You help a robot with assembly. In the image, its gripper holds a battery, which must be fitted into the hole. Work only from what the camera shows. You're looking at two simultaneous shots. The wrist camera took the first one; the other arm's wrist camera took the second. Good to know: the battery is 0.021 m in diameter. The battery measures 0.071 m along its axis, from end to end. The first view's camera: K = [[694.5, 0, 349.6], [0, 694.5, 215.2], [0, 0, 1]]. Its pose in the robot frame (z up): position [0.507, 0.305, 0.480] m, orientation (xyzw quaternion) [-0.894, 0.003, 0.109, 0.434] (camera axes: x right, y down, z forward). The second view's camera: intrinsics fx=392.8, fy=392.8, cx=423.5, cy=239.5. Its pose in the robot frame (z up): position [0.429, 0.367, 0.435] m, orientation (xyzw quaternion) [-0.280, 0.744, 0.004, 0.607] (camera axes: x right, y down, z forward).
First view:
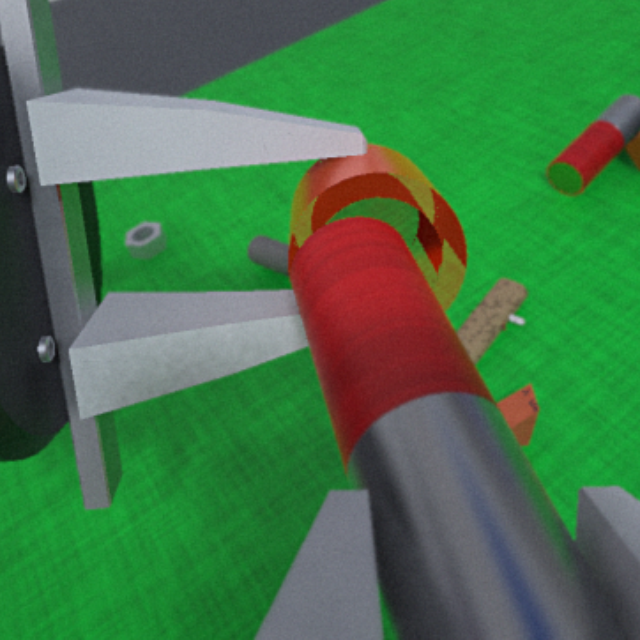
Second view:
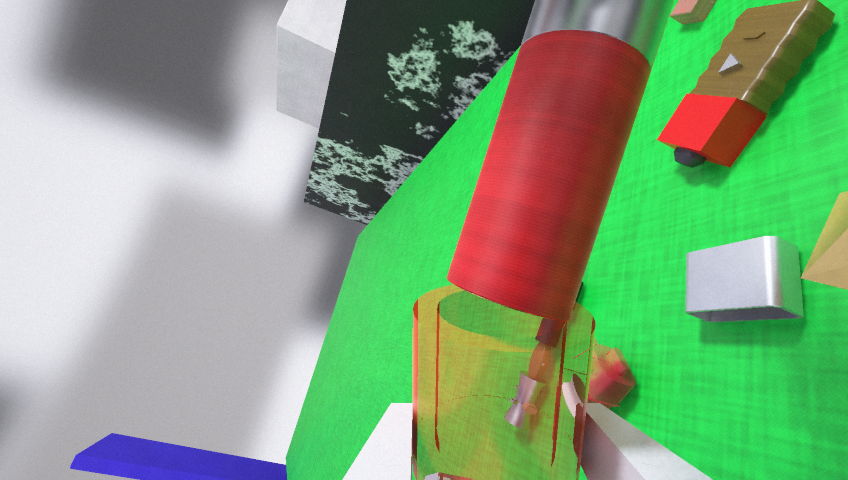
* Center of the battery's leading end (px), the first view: (350, 267)
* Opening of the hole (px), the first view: (378, 260)
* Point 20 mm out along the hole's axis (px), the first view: (391, 302)
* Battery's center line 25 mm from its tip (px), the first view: (392, 367)
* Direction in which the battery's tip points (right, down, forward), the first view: [-0.24, -0.51, 0.83]
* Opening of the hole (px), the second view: (500, 309)
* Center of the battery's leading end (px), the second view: (505, 299)
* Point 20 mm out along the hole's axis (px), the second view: (506, 201)
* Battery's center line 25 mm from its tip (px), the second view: (551, 157)
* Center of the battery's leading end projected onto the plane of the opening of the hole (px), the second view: (503, 321)
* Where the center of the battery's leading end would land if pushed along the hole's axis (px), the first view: (348, 260)
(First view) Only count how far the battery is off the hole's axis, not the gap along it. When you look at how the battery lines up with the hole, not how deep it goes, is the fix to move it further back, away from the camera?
Yes
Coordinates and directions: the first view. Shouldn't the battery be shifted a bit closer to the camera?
No
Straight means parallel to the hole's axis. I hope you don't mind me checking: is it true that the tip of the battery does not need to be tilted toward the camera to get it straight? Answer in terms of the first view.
Yes
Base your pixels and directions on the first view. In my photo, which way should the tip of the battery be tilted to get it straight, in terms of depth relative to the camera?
Away from the camera
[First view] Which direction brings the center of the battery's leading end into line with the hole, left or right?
Right
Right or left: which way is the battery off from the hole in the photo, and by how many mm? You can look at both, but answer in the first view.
Left, 5 mm
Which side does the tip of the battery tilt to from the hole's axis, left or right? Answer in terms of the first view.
Left
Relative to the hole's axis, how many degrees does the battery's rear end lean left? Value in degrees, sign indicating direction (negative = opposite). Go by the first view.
-6
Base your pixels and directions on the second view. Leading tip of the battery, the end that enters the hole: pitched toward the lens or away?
Toward the lens
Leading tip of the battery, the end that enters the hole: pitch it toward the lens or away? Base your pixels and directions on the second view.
Away
